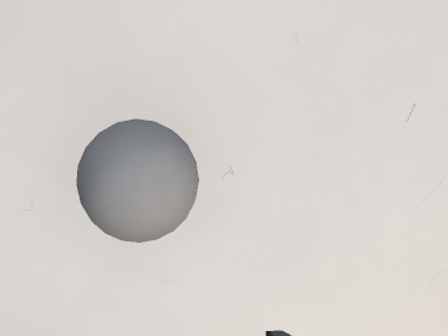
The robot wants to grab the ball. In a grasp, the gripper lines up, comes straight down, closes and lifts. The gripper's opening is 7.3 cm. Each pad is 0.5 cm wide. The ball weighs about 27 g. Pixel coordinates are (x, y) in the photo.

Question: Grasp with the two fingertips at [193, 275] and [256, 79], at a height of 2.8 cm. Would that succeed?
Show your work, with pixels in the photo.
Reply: Way in: clear.
Between the pads: nothing. They close 0.5 cm to the side of it.
Answer: No
